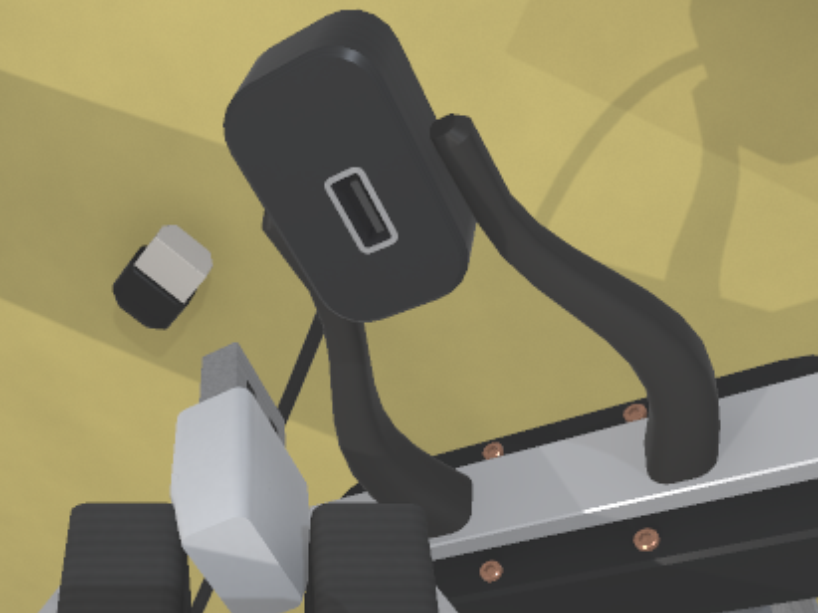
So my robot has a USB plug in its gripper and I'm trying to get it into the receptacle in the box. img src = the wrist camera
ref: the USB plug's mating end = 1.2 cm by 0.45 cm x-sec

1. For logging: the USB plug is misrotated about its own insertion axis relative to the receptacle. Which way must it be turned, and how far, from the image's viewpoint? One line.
counterclockwise 4 degrees

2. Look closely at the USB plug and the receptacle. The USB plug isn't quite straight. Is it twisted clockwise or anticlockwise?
clockwise

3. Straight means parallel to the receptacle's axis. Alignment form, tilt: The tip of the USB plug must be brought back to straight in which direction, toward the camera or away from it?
The tip must be brought back 10° toward the camera.

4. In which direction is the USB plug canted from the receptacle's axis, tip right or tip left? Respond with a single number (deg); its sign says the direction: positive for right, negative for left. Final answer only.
-12

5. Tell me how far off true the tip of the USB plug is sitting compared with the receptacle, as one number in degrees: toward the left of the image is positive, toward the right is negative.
12°

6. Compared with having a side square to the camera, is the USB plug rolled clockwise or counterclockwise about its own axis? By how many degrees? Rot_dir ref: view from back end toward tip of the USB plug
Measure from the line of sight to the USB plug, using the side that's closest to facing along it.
Counterclockwise, 28 deg

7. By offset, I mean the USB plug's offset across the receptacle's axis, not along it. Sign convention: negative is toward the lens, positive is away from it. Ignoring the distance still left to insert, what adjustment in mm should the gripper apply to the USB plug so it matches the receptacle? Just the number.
9

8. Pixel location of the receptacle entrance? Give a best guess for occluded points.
[361, 211]

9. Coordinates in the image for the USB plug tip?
[244, 389]

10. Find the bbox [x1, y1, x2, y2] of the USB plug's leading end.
[201, 339, 285, 435]

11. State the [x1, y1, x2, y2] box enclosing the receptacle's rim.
[329, 171, 393, 248]

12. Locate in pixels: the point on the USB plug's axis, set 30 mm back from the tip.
[243, 569]

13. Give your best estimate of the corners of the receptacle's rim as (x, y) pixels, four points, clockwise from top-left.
[329, 184], [357, 171], [393, 237], [365, 248]

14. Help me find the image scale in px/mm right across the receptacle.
6.2

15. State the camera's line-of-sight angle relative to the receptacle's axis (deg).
30 deg

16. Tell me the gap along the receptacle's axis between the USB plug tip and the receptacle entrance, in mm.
60 mm

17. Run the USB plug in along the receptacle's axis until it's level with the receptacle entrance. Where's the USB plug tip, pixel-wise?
[343, 148]

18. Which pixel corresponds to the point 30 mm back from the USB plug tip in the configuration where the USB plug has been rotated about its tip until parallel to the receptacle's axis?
[162, 587]
